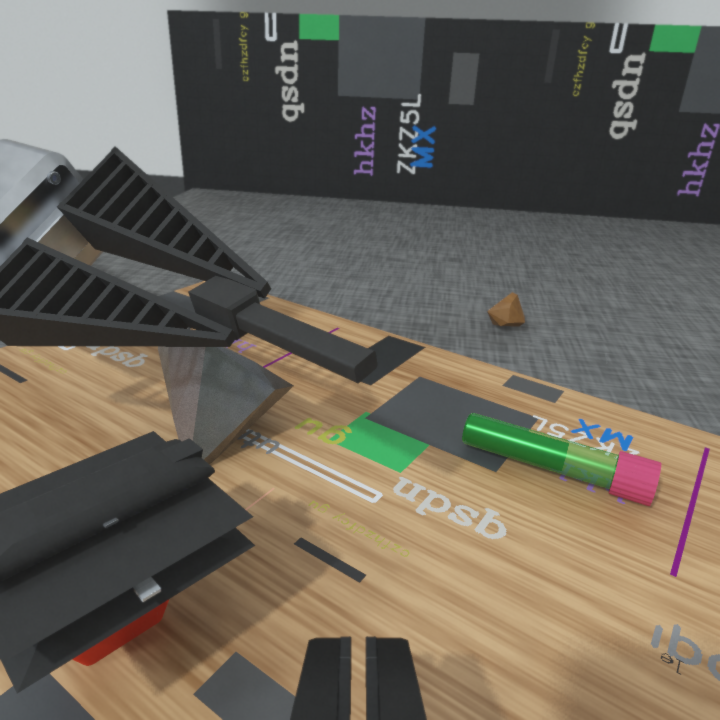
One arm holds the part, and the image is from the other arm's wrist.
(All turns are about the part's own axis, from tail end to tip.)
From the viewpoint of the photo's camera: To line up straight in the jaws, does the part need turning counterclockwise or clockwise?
Counterclockwise
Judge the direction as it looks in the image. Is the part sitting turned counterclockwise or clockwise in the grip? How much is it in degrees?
20.3 degrees clockwise
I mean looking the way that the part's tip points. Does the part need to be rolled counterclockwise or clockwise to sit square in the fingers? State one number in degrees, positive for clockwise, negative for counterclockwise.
20.3
